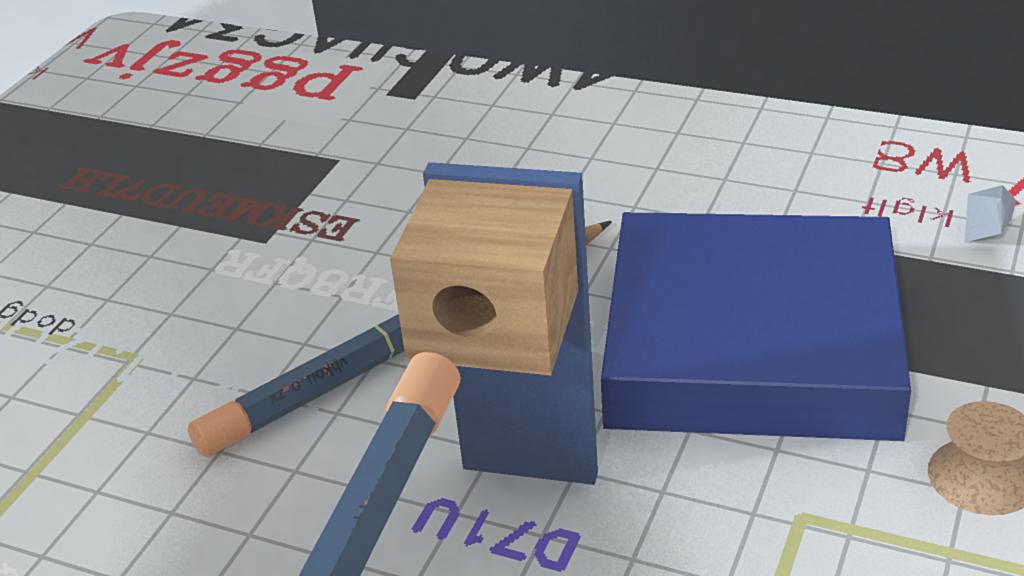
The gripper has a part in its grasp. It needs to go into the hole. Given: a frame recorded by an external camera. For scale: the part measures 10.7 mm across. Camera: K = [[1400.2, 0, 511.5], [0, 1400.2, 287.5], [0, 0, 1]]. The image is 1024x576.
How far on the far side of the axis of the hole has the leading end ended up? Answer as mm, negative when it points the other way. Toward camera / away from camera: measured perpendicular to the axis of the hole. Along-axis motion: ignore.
-2.3
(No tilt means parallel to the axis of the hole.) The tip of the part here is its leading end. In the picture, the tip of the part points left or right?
right
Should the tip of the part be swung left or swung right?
It should be swung left.
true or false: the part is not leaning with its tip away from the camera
true
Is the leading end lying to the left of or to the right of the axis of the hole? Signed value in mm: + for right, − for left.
-0.7
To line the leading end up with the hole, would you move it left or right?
right
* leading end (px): (436, 369)
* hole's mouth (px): (464, 311)
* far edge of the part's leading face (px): (431, 383)
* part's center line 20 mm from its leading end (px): (400, 438)
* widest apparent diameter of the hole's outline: 66 px
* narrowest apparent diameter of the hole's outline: 49 px
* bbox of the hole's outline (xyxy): [432, 285, 496, 337]
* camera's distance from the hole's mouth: 29.6 cm
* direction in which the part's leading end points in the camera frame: [0.30, -0.61, 0.73]
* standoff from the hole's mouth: 21.3 mm
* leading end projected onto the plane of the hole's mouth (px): (464, 303)
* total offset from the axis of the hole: 2.4 mm
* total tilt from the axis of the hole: 4°
